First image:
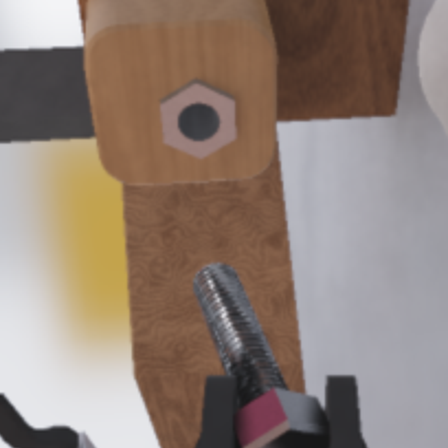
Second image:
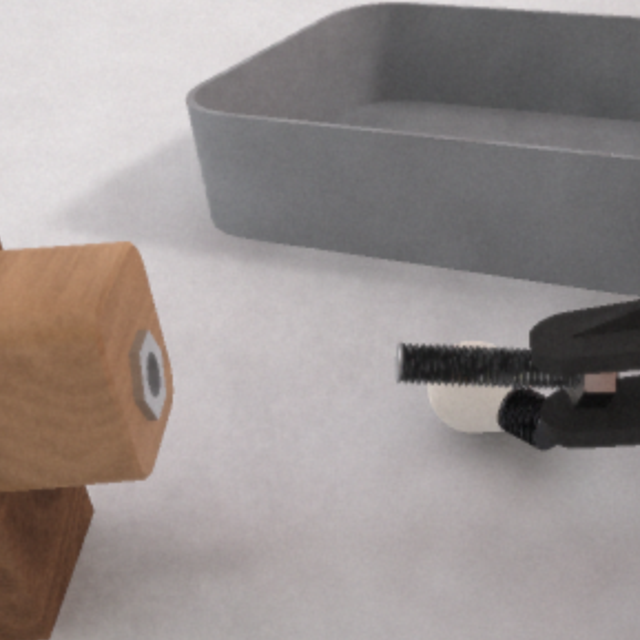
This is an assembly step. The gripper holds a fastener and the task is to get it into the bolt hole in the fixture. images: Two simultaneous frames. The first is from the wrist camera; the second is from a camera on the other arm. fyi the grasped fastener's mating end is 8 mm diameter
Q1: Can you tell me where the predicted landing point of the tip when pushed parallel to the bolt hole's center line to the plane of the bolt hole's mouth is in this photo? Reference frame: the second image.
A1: (150, 382)
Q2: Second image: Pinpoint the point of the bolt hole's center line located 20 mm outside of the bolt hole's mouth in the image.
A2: (262, 366)
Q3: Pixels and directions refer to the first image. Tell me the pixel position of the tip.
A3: (214, 281)
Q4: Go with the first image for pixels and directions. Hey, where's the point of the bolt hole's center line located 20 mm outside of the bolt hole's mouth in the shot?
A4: (205, 180)
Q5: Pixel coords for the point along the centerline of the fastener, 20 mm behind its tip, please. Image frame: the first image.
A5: (247, 359)
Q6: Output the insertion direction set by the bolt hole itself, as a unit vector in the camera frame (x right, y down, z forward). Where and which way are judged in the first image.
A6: [-0.12, -0.73, 0.67]
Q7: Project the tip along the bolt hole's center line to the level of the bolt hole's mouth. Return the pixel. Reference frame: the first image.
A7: (199, 134)
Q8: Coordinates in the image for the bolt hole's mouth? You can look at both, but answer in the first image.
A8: (198, 122)
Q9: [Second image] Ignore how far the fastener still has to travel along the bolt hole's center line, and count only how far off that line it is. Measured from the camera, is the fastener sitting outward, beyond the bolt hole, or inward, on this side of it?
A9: Inward
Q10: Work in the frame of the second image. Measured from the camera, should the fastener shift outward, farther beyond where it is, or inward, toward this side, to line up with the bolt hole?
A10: Outward
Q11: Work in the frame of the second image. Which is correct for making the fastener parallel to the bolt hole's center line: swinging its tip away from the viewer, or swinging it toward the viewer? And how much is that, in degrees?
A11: 8.4° away
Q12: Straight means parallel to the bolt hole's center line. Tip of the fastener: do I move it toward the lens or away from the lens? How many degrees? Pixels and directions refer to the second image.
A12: Away from the lens, 8.4°
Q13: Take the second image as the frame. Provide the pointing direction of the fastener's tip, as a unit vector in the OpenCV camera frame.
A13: [-0.98, -0.03, -0.20]
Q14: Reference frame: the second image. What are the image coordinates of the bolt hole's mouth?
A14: (153, 374)
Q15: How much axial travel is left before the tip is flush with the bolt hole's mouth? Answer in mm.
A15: 45 mm
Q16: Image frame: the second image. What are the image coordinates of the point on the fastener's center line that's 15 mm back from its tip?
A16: (477, 366)
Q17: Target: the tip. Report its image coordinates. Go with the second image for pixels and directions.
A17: (397, 363)
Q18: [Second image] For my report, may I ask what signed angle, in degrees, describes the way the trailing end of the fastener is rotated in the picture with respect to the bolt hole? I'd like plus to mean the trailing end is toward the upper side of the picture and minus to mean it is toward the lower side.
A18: -6.9°
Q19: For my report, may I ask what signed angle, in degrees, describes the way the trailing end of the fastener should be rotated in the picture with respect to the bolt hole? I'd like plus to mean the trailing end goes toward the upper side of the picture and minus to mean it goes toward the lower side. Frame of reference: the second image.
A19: +6.9°
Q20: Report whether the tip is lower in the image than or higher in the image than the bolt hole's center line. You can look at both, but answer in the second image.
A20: Lower
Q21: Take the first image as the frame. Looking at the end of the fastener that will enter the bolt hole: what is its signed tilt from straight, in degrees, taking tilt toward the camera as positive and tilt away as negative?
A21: -3.1°
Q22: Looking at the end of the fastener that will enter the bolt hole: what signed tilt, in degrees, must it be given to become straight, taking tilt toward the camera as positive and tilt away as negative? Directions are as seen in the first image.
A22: 3.1°
